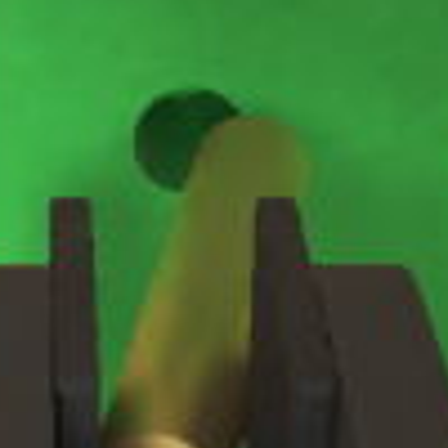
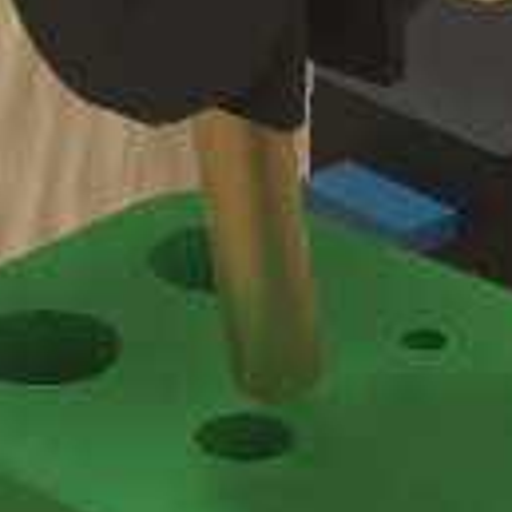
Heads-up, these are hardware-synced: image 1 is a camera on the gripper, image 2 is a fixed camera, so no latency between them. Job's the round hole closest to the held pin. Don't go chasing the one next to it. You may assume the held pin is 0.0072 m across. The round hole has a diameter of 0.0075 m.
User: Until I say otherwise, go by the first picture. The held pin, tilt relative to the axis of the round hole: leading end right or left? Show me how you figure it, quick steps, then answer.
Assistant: Leading end at [254, 161]
30 mm back along its center line: [184, 393]
If it were straight, that would be at [301, 394]
The difference has a component of 114.4 px left
At about 18.98 px/mm, that's 114.4 / 18.98 = 6.0 mm
Its rear end leans asin(6.0 / 30) = 12° that way, so its leading end points right
Answer: right

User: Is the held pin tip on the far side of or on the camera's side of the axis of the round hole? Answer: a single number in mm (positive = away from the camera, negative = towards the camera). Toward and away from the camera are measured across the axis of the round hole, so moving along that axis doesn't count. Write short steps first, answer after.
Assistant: The first picture: leading end at [254, 161], round hole at [190, 140]
The second picture: leading end at [279, 380], round hole at [244, 437]
Let g be the gap along the axis, d the offset away from the first picture's camera, and s the offset to the right in the first picture
s ≈ 3.8 mm
In the first picture it looks 1.9 mm out along the axis: 0.4 g + 0.91 d - 0.03 s = 1.9
In the second picture it looks 4.3 mm out along the axis: 0.87 g - 0.25 d + 0.42 s = 4.3
Solving: g = 3.3 mm, d = 0.8 mm
Answer: +0.8

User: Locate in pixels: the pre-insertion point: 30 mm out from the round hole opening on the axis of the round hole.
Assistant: [223, 363]

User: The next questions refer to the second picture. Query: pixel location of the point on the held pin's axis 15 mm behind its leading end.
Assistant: [255, 218]

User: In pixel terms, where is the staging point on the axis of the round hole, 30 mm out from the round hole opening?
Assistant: [247, 70]

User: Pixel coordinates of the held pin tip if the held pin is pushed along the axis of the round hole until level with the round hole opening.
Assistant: [278, 418]

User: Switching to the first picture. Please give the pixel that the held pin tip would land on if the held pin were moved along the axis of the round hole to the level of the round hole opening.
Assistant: [250, 141]
